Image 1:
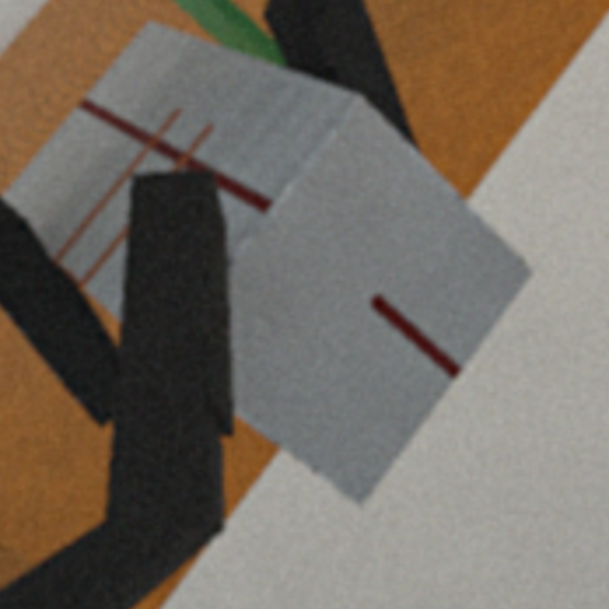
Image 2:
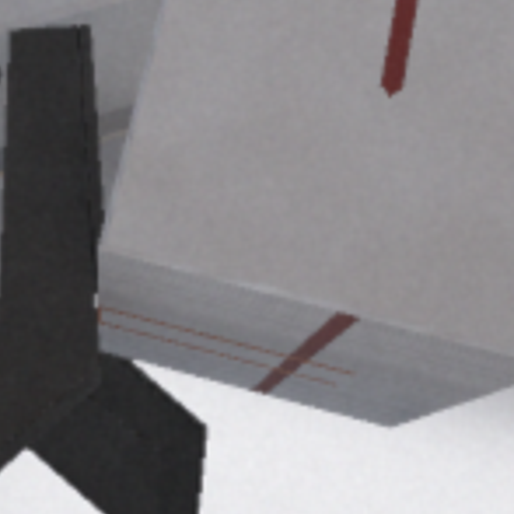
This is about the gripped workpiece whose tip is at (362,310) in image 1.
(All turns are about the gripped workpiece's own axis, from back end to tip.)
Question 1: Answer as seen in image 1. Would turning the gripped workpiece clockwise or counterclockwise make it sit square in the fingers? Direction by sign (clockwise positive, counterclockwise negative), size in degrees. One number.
18

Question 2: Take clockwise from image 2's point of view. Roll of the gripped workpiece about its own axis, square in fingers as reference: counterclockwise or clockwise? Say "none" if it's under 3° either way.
Clockwise

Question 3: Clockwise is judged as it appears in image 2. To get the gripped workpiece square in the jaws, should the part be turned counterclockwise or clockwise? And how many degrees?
Counterclockwise, 18°

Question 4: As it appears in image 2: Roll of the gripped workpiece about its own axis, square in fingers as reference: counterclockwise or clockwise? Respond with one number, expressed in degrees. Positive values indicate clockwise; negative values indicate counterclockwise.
18
